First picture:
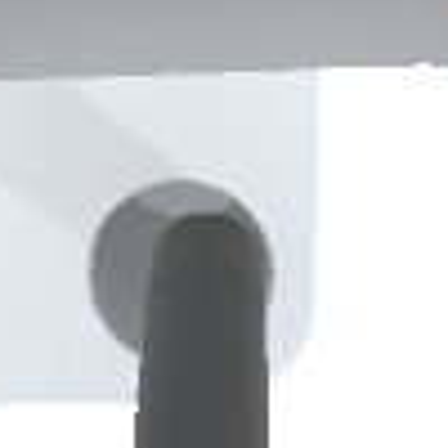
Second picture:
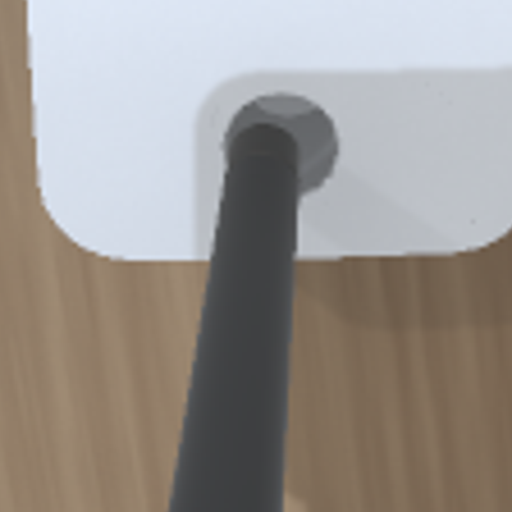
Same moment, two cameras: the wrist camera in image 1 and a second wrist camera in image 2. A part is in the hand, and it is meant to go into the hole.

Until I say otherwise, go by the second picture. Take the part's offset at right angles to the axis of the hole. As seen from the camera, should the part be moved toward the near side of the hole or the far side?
near

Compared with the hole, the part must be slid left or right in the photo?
Right
